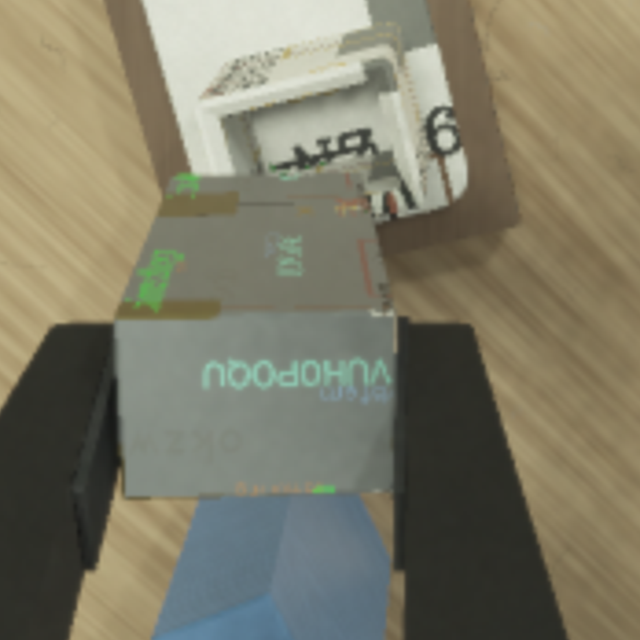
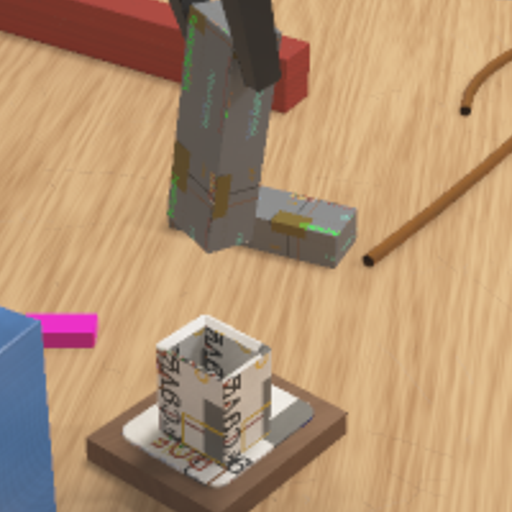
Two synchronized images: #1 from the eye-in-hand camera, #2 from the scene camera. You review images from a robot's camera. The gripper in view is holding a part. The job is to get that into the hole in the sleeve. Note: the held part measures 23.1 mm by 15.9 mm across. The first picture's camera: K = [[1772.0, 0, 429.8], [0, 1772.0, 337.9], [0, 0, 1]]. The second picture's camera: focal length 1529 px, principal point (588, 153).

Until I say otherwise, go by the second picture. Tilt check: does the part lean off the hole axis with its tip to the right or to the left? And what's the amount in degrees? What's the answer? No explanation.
Left, 6 degrees
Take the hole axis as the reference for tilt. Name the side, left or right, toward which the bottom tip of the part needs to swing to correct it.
right
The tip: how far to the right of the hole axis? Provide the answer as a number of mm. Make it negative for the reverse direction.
-1.1
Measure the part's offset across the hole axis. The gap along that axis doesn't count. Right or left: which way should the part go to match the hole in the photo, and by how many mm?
Right, 1.1 mm
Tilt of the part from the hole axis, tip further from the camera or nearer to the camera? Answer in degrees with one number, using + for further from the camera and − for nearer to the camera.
+2
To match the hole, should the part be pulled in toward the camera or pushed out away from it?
Pulled in
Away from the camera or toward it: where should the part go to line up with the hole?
Toward it
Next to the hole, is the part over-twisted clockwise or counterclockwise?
clockwise
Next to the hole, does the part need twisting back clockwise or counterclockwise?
counterclockwise
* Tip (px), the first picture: (268, 237)
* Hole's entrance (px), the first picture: (309, 155)
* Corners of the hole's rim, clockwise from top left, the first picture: (216, 119), (373, 81), (401, 190), (246, 226)
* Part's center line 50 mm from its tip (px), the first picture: (262, 336)
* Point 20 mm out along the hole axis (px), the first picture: (297, 187)
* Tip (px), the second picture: (209, 228)
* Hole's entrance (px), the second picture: (214, 346)
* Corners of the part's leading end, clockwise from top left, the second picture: (166, 215), (210, 203), (251, 241), (207, 255)
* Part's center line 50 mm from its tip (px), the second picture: (226, 90)
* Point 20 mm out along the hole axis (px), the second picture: (213, 296)
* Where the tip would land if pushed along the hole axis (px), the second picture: (210, 344)
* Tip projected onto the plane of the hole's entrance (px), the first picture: (299, 157)
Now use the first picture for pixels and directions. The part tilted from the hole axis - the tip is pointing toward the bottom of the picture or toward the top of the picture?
Down
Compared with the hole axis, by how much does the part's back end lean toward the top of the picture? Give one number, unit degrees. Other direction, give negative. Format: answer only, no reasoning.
+4
